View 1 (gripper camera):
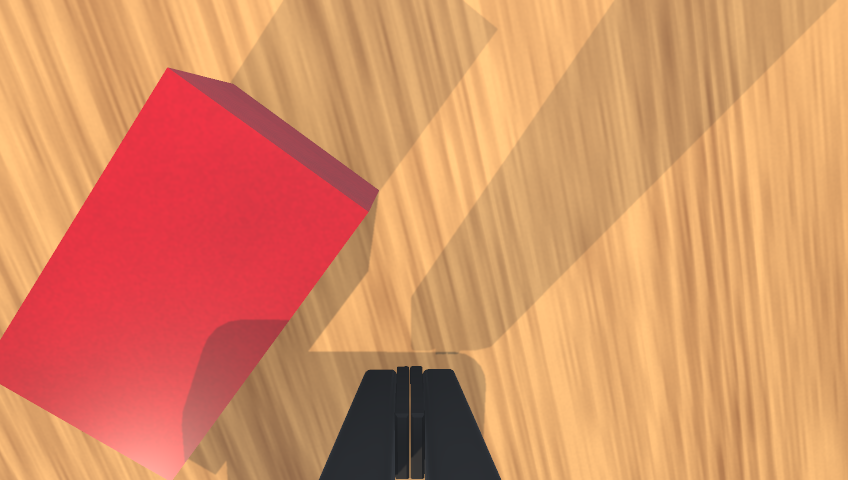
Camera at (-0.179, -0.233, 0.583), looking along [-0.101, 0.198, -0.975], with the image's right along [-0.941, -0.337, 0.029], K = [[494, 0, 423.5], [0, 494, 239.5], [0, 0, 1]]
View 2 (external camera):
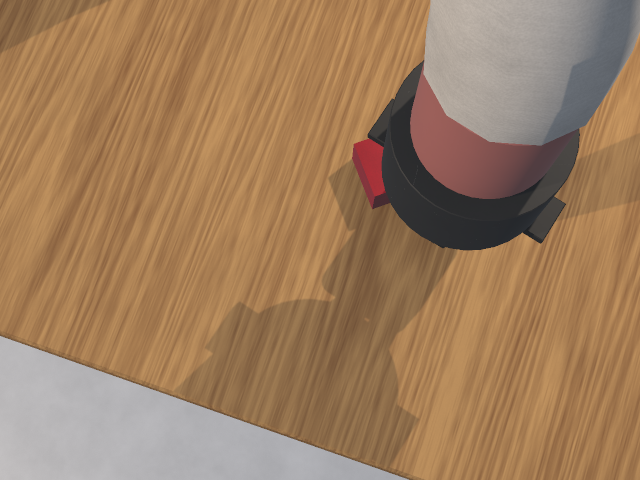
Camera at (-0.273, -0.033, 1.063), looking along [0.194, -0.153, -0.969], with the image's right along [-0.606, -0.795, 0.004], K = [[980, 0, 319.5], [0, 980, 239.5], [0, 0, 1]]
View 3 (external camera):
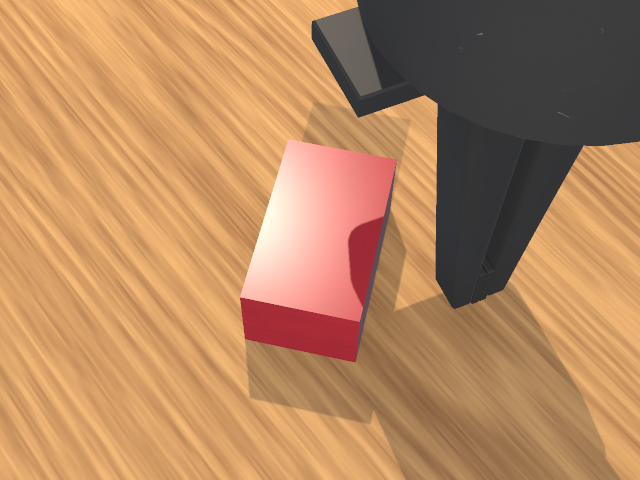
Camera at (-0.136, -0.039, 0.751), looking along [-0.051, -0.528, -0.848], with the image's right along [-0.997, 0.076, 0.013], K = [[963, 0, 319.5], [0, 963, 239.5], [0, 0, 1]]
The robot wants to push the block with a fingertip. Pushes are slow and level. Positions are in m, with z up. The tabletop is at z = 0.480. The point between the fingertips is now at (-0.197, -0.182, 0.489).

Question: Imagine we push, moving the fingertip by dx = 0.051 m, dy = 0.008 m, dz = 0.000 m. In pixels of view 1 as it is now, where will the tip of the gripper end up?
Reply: (156, 352)

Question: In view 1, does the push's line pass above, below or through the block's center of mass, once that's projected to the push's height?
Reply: Below it

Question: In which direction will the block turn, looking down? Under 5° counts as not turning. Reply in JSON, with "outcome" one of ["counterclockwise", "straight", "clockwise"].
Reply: {"outcome": "clockwise"}
